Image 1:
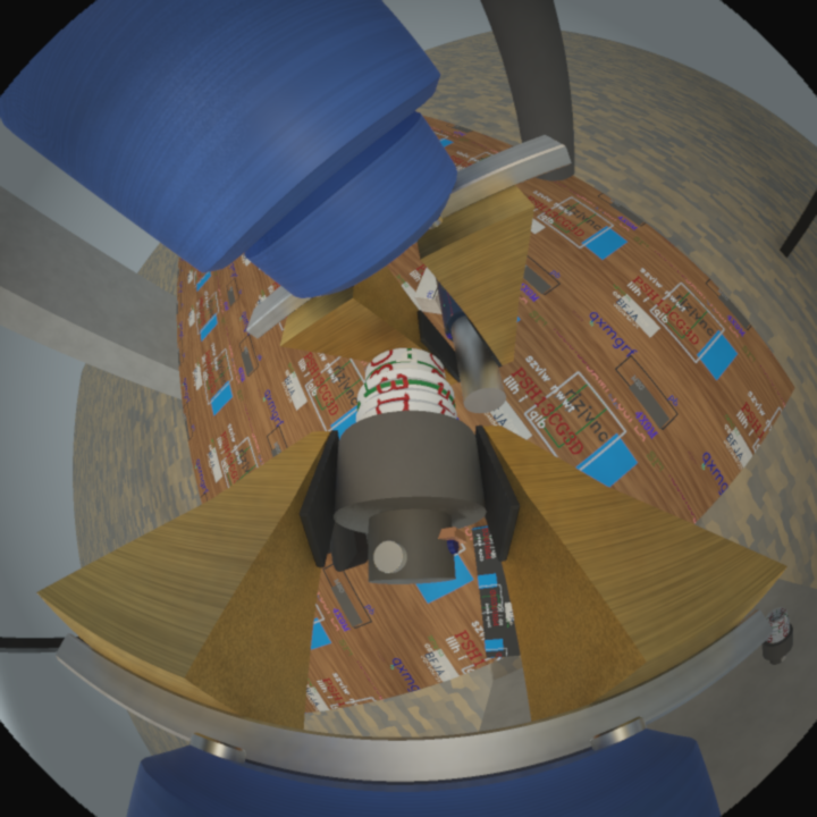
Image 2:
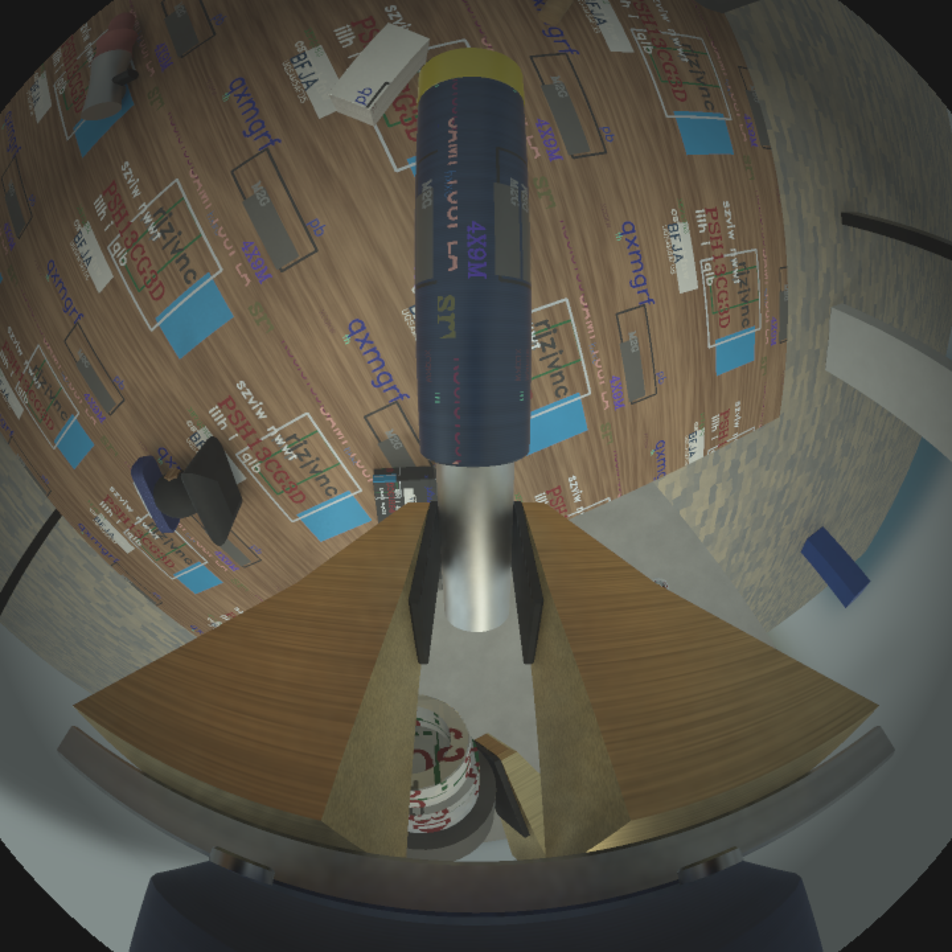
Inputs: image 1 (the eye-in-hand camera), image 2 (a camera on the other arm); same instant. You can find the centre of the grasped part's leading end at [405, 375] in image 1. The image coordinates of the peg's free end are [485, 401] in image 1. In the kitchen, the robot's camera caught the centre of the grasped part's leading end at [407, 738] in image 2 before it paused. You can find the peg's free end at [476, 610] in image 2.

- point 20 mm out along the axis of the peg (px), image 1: [494, 448]
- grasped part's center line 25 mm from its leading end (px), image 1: [407, 449]
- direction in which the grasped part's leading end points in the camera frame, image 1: [-0.03, -0.82, 0.57]
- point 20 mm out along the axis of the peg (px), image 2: [477, 662]
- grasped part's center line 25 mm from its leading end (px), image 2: [422, 785]
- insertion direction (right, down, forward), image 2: [-0.01, -0.95, -0.33]
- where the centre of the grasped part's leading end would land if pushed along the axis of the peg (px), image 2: [403, 723]
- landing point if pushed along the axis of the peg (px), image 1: [404, 362]
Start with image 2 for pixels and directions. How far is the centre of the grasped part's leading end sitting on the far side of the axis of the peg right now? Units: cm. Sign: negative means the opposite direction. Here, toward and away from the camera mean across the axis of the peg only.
-3.3
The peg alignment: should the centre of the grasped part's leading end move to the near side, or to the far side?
far side
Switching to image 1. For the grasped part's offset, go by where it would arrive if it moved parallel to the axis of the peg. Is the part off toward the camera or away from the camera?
toward the camera
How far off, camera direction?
28 mm too close to the camera.
